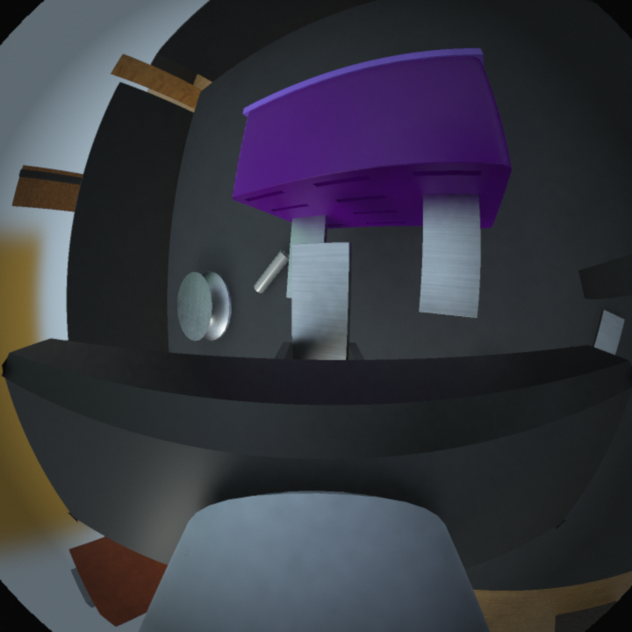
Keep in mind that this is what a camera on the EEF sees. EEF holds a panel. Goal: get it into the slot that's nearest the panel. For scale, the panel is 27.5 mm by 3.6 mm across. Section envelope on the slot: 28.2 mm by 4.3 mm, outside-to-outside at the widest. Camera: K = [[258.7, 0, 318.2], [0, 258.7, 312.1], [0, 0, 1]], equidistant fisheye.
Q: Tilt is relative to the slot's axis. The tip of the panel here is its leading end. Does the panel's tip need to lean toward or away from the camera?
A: It needs to lean away from the camera.
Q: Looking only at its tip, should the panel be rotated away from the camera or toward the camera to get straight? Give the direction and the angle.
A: Away from the camera, 5°
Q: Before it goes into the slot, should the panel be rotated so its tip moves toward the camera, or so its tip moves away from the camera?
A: It should be rotated so its tip moves away from the camera.
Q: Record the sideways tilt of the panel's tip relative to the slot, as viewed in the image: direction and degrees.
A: Left, 3°
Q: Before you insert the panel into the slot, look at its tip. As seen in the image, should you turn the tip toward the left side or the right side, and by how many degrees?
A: The right side, 3 degrees
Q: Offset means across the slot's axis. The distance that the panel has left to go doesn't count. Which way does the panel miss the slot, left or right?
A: left
